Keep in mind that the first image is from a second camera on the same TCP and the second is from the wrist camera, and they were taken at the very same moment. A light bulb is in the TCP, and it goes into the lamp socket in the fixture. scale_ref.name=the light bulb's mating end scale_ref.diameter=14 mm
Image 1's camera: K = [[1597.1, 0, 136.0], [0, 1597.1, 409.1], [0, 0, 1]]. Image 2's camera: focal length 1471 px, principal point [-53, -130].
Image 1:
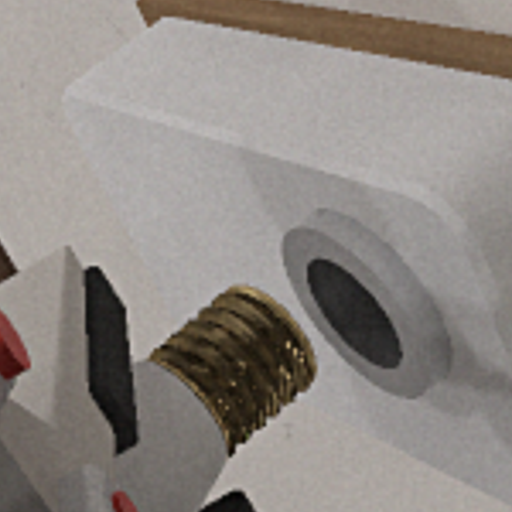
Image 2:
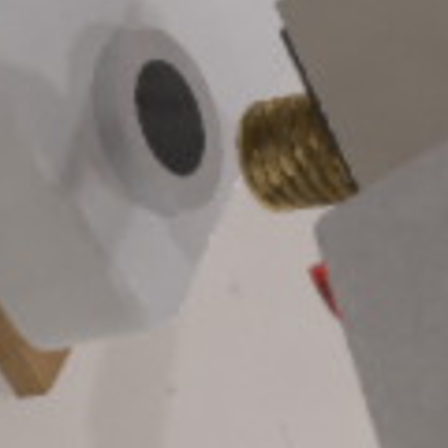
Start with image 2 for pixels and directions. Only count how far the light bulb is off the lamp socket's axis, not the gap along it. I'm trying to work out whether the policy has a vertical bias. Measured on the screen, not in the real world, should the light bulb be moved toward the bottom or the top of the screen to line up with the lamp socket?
Top

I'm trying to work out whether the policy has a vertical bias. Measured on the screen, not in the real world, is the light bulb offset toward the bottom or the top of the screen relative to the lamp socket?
Bottom

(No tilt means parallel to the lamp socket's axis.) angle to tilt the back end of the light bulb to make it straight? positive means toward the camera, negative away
-5°

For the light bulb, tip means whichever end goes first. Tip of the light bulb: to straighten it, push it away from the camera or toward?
Toward

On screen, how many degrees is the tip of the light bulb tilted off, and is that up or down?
4°, up
